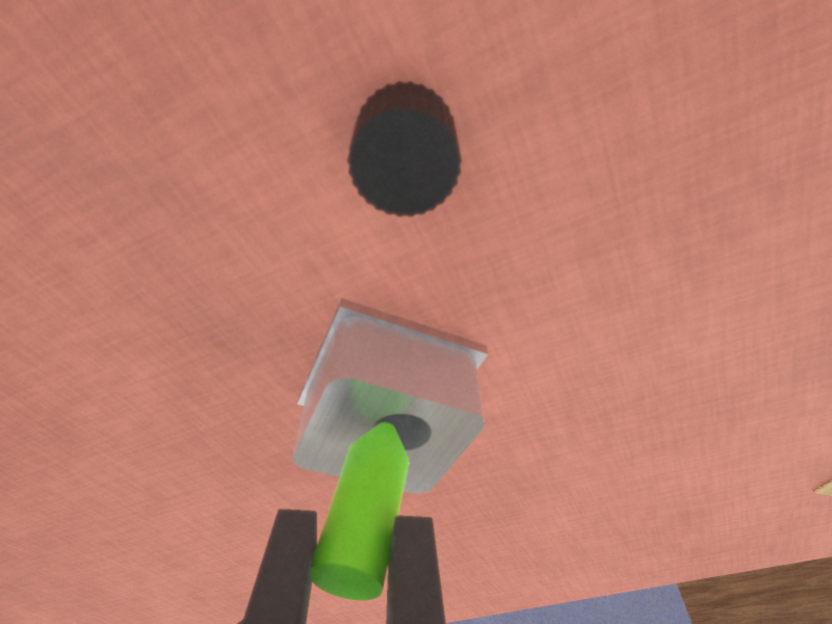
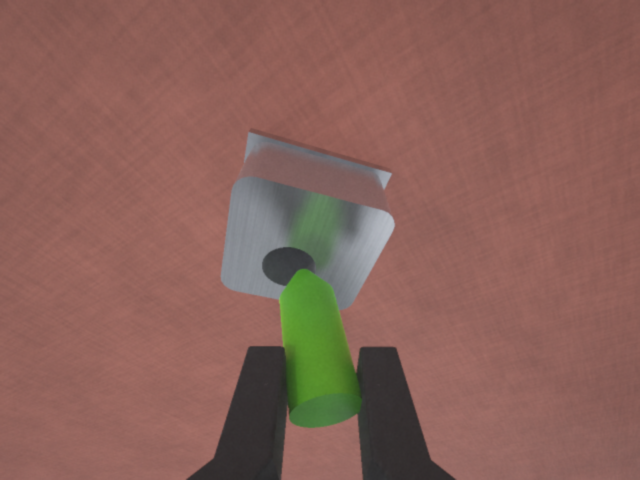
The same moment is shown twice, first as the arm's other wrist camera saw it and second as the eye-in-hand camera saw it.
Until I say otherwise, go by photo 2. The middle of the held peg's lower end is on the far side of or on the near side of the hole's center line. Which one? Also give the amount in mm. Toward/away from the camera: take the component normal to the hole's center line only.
2 mm to the far side

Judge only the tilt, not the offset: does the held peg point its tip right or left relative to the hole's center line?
Left

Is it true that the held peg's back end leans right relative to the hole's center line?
Yes
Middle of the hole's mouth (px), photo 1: [401, 432]
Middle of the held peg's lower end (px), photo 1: [386, 428]
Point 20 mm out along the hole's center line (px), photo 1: [400, 495]
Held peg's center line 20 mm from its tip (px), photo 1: [370, 489]
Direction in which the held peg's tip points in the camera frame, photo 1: [0.16, -0.61, 0.78]
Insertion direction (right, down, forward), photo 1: [-0.01, -0.64, 0.77]
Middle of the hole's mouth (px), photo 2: [289, 267]
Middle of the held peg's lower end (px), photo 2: [303, 274]
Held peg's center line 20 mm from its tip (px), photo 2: [311, 324]
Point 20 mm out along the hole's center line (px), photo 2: [282, 317]
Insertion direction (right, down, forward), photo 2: [0.01, -0.62, 0.79]
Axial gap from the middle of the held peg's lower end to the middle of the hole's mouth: 1 mm
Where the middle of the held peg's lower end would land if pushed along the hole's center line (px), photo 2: [303, 273]
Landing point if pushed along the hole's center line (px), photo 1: [386, 426]

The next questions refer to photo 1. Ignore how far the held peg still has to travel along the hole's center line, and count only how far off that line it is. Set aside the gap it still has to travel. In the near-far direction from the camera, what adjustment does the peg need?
Move it farther from the camera.

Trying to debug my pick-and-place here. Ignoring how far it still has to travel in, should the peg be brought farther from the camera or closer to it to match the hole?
Farther
